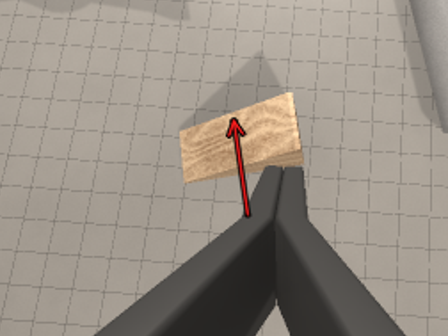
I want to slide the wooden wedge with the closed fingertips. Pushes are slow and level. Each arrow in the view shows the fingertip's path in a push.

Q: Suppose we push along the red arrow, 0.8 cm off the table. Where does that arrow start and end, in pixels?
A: From (247, 215) to (233, 120)

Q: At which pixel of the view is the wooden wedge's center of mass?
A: (255, 140)

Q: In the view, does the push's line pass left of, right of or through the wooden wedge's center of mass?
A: Left of it

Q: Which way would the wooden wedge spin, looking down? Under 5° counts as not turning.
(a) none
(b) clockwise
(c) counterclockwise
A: b
